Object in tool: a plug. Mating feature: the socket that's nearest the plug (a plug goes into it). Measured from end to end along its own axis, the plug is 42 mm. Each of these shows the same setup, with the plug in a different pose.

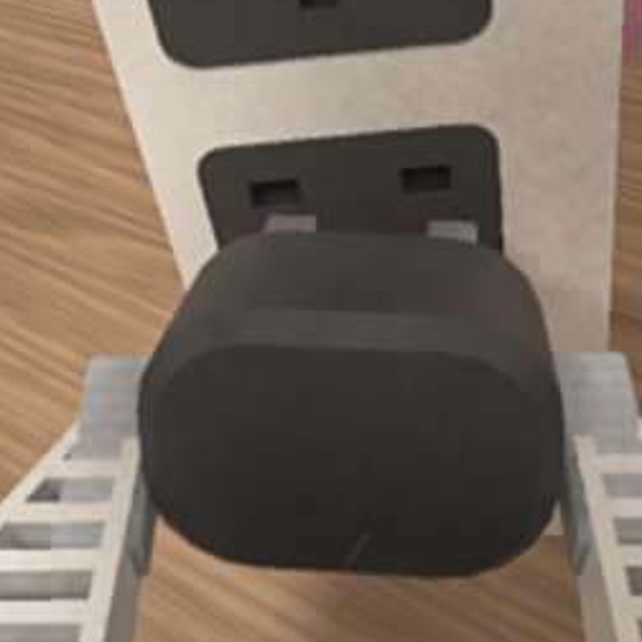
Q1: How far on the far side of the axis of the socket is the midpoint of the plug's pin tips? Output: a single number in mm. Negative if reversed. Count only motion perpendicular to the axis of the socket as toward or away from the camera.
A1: 0.5
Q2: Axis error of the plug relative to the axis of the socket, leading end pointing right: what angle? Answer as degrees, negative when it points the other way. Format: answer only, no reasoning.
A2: 3.7
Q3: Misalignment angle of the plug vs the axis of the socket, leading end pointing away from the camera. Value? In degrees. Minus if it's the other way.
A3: 19.5
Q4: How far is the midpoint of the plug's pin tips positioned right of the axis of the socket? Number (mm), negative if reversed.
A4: 1.9
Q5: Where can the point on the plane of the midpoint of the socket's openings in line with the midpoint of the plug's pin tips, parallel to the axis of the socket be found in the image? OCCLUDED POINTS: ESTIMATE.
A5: (371, 240)

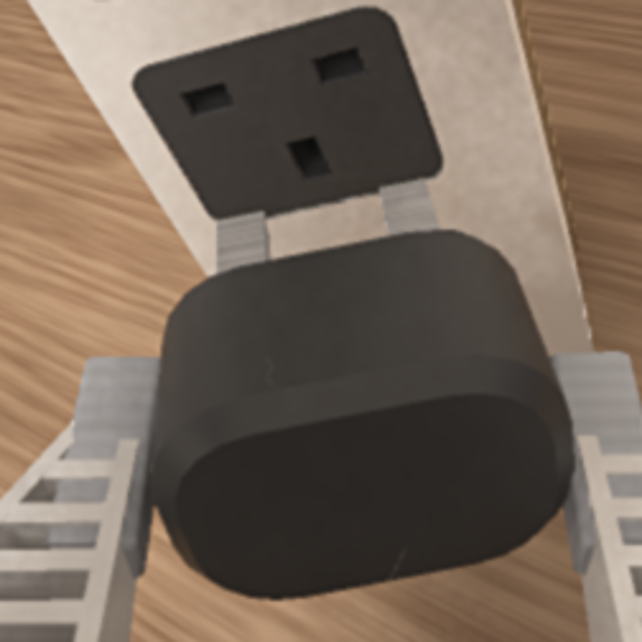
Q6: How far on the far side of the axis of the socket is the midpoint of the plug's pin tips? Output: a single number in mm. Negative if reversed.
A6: -2.5
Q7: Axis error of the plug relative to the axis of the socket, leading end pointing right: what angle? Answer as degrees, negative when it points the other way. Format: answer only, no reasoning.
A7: -5.0
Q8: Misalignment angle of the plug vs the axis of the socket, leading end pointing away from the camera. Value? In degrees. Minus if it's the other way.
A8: 12.2
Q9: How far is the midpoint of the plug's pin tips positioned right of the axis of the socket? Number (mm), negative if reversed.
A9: 7.0
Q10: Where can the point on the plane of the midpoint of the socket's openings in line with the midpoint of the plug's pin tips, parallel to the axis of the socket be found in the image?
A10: (337, 117)

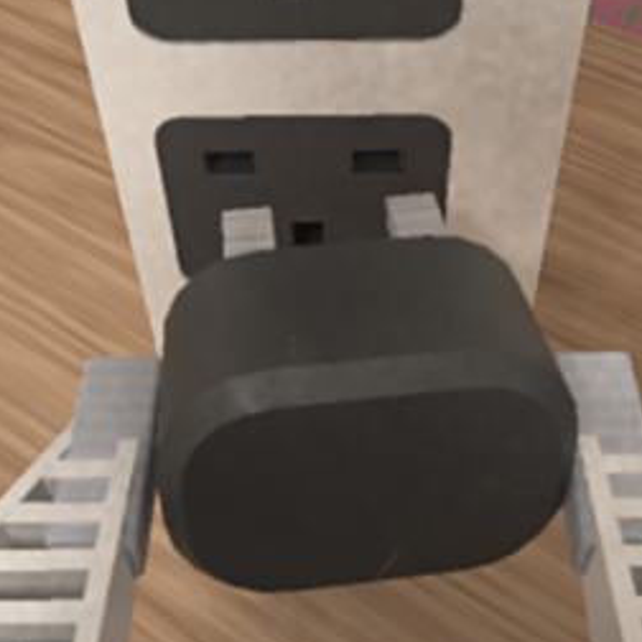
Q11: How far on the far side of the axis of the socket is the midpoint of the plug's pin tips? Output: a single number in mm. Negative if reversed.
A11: -4.6
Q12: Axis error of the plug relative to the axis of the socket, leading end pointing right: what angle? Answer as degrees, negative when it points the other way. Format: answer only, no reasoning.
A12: -6.4
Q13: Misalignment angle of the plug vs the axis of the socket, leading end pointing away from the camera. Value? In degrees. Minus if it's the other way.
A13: 15.2
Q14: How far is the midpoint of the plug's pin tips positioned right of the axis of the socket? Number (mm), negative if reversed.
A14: 3.8
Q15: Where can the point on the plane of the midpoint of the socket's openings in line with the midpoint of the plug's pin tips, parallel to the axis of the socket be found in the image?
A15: (332, 188)

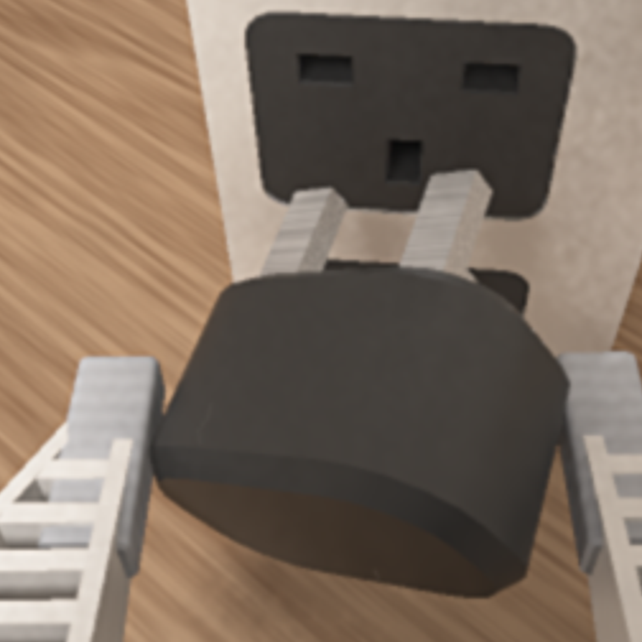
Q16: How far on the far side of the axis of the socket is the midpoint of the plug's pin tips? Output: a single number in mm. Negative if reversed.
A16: 3.8
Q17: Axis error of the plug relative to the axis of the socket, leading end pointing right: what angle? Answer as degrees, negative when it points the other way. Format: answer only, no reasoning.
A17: 13.4
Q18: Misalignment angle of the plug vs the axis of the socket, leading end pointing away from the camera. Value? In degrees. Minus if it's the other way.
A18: -8.4
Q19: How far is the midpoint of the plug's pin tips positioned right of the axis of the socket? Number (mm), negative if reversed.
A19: 3.7
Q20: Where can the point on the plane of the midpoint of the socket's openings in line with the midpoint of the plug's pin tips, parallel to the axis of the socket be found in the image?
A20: (430, 146)

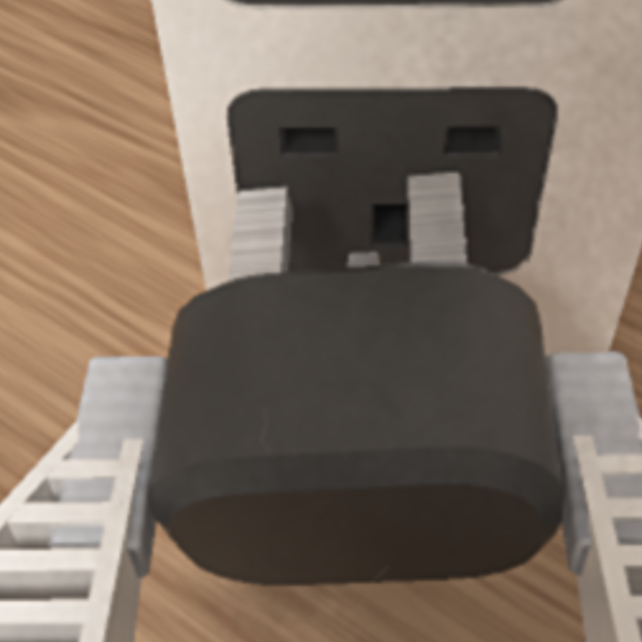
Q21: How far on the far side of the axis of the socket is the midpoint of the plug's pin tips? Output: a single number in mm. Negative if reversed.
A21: 0.0
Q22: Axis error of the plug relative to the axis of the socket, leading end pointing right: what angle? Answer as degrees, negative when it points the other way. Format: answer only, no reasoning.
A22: 0.6
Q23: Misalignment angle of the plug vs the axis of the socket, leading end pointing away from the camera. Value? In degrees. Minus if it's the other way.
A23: -3.0
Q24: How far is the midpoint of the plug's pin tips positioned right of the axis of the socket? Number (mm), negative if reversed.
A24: -4.3
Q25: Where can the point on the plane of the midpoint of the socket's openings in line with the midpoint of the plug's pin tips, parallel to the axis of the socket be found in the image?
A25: (359, 191)

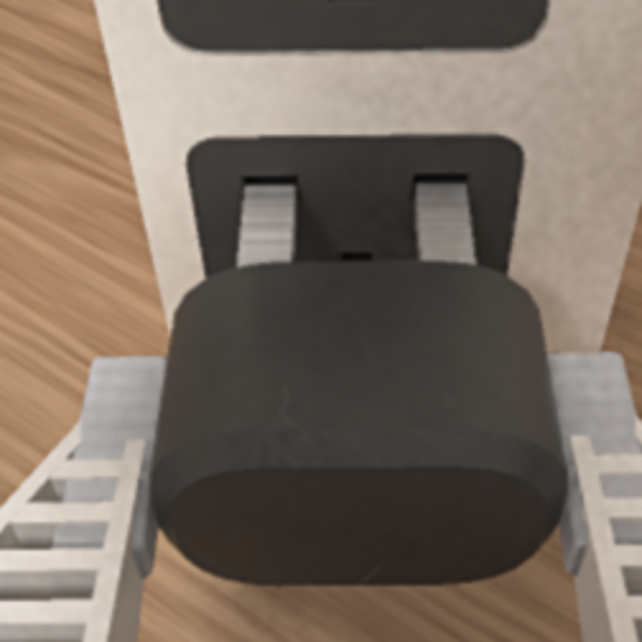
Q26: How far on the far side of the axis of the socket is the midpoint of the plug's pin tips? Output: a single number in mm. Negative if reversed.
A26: 0.0
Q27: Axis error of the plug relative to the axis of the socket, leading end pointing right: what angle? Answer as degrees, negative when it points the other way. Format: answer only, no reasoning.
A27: 0.0
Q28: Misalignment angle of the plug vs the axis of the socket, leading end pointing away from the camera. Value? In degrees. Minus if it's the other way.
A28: 0.0
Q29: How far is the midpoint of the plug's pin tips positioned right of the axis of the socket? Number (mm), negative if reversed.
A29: 0.0
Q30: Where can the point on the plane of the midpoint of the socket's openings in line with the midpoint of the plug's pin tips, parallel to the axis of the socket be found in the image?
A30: (355, 239)

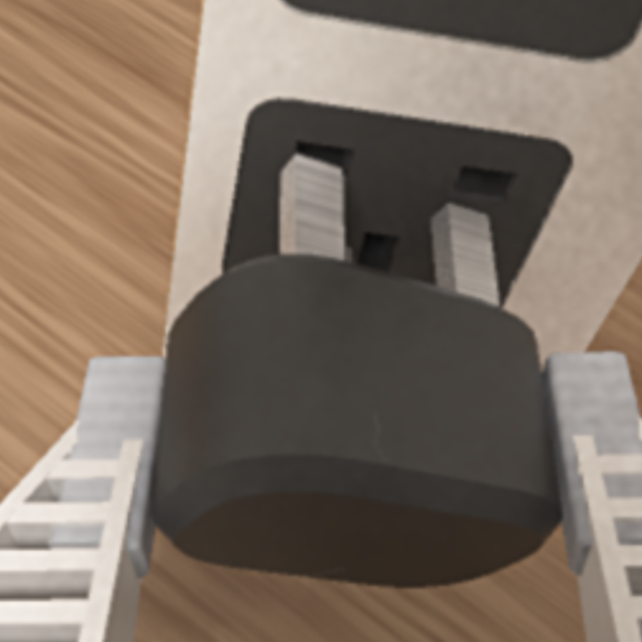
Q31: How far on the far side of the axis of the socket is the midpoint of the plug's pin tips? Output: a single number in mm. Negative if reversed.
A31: -2.9
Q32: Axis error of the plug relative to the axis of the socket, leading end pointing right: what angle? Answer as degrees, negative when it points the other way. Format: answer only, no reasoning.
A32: -1.0
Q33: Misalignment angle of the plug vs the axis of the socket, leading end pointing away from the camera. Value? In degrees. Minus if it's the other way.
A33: -9.2
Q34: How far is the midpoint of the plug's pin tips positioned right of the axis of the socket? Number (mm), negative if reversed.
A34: -5.0
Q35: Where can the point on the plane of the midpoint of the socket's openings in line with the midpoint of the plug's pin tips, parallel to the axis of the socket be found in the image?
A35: (351, 207)
